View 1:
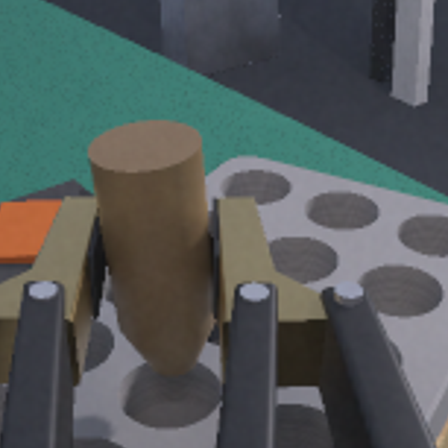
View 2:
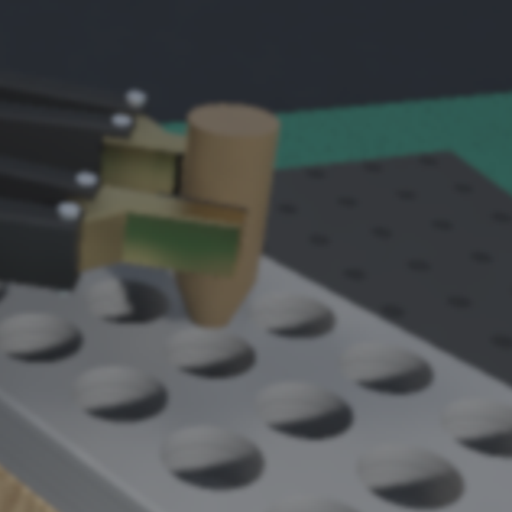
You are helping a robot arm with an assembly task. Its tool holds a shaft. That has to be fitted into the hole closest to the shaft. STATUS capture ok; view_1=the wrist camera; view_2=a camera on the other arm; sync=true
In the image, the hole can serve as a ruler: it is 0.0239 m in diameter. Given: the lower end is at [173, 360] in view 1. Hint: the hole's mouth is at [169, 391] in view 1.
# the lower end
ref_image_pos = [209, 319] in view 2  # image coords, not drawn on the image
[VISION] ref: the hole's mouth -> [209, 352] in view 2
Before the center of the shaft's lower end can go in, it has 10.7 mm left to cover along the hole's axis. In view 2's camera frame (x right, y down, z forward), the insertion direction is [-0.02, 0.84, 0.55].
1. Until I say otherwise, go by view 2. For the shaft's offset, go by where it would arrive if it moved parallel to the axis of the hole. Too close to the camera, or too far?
Too close.
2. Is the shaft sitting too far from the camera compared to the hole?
No
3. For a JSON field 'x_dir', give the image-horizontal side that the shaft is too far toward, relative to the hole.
left
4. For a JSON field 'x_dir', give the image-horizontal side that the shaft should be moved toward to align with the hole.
right
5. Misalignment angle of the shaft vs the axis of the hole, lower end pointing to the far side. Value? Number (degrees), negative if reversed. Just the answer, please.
-3
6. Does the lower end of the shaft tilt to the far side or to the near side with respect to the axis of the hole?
near side
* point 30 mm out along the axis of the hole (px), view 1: [161, 286]
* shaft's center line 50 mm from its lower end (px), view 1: [146, 157]
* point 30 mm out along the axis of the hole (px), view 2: [223, 249]
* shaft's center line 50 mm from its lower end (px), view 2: [232, 130]
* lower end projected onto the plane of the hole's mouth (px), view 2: [204, 354]
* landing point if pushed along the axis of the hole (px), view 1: [176, 394]
